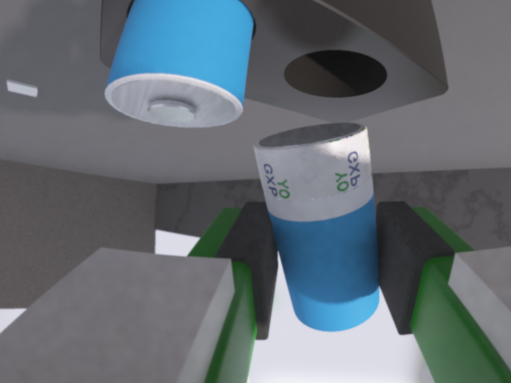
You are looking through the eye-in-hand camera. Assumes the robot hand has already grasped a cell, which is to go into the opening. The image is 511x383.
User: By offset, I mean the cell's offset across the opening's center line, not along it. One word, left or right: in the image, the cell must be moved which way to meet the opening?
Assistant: right
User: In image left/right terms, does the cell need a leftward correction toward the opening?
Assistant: No
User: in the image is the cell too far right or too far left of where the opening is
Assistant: too far left
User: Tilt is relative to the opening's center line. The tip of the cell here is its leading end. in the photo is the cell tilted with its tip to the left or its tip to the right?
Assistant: left
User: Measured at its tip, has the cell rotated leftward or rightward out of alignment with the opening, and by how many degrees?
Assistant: Leftward, 10°
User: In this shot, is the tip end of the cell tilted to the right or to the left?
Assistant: It's tilted to the left.
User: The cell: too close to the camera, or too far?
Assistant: Too close
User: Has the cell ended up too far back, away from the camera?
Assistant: No
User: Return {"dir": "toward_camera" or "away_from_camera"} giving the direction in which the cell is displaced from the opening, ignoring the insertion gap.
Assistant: {"dir": "toward_camera"}
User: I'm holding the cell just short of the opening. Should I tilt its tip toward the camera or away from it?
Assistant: Away from the camera.
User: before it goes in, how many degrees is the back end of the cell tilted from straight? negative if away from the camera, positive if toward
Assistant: -27°
